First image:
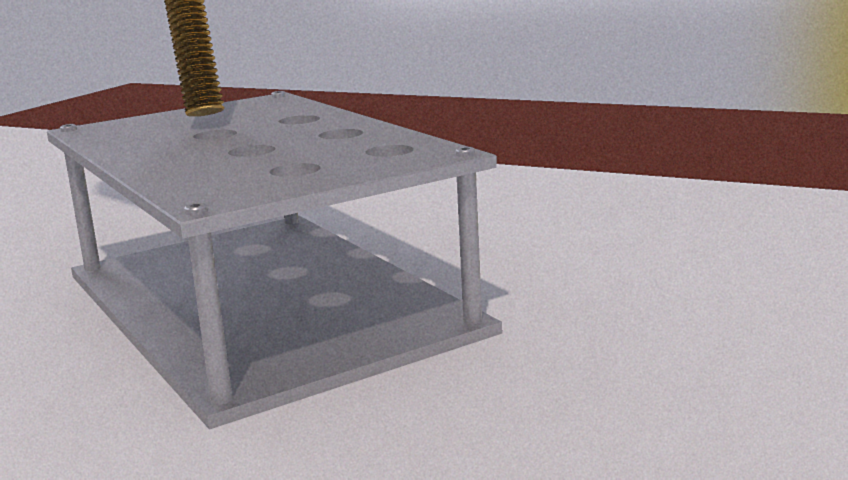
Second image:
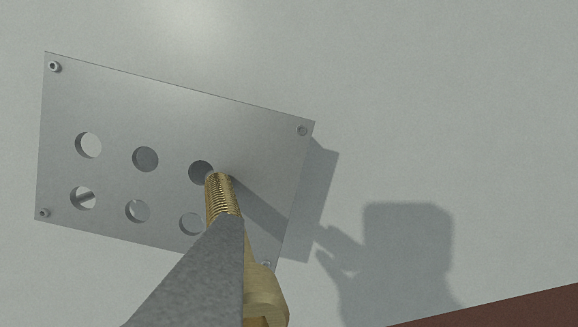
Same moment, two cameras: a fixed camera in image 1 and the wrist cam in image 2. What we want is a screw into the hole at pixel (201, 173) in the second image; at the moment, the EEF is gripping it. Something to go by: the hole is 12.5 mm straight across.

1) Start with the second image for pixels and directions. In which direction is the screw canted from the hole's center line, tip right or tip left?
Left
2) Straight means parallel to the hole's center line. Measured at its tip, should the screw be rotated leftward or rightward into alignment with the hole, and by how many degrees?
Rightward, 20°
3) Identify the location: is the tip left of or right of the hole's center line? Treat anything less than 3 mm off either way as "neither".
Right
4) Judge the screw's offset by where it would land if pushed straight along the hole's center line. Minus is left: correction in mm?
-9 mm
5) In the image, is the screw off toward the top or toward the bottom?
Bottom
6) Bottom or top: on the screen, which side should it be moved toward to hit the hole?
top
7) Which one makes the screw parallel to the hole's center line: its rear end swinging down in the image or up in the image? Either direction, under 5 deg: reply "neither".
Up
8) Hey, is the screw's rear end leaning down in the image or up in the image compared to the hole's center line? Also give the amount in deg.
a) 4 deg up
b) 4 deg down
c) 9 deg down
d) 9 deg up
c
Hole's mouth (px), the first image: [215, 134]
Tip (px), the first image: [205, 112]
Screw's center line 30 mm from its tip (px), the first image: [186, 13]
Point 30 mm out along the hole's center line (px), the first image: [202, 29]
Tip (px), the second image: [218, 183]
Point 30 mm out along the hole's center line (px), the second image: [170, 191]
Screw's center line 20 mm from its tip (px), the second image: [221, 203]
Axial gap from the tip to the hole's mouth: 5 mm
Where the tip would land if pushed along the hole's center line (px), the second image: [221, 180]
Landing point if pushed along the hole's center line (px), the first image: [207, 128]
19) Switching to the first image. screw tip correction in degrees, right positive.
-3
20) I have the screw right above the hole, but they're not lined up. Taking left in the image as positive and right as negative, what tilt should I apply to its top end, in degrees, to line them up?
-3°
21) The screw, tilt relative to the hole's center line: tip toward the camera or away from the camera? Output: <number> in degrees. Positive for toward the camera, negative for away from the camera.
21
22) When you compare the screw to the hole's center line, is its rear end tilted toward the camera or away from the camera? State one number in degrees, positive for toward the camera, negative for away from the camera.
-21
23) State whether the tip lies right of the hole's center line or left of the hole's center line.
Left
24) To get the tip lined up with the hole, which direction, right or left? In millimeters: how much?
Right, 2 mm
